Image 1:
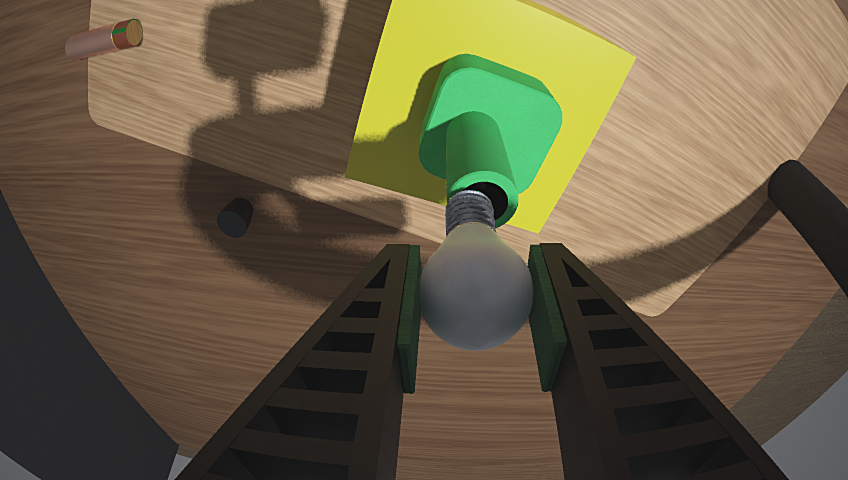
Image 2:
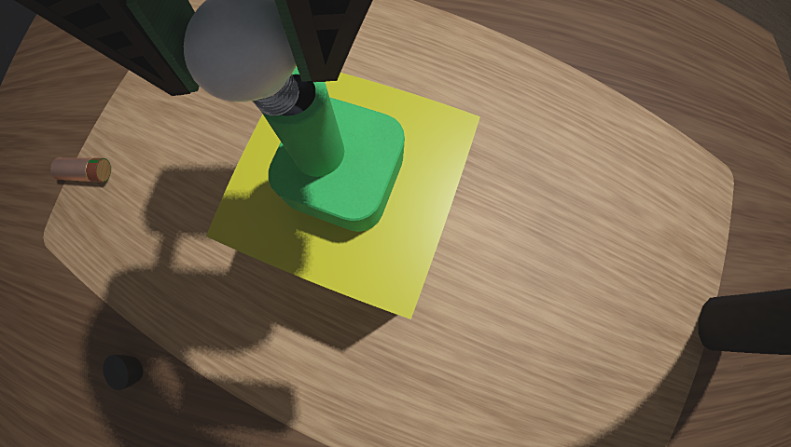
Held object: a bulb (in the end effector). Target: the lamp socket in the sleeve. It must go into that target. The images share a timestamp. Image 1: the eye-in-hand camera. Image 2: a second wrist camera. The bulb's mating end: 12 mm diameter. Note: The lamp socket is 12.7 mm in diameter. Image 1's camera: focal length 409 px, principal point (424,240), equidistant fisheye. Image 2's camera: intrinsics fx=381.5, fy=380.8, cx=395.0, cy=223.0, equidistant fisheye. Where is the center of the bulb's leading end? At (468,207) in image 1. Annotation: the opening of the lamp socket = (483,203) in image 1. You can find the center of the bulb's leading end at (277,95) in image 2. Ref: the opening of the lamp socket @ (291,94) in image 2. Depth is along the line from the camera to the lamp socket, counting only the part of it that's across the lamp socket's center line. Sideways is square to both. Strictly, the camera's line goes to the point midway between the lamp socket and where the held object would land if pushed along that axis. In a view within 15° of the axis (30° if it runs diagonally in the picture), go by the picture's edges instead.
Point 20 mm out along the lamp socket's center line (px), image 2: (270,47)

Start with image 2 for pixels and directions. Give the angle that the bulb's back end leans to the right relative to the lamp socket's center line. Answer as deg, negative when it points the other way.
-3
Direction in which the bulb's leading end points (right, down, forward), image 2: [-0.02, 0.09, 1.00]

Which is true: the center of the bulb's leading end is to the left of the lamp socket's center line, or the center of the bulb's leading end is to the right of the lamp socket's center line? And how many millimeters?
3.4 mm left
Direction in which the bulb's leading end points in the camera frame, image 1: [0.02, -0.72, 0.70]
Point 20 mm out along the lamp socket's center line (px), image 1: (490,256)
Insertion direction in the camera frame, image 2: [-0.01, 0.21, 0.98]
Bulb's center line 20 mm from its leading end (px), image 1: (473,269)

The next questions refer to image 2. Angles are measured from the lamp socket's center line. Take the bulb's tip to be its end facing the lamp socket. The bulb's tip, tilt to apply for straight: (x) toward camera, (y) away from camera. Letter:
x

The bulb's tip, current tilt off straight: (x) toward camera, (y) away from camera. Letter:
y
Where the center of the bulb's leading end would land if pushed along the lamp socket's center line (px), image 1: (468,205)
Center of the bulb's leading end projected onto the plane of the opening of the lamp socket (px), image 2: (278,97)
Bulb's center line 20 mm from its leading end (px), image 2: (252,58)

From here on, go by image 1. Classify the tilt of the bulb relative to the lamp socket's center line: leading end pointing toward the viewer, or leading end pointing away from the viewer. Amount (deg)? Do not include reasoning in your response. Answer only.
7 degrees toward
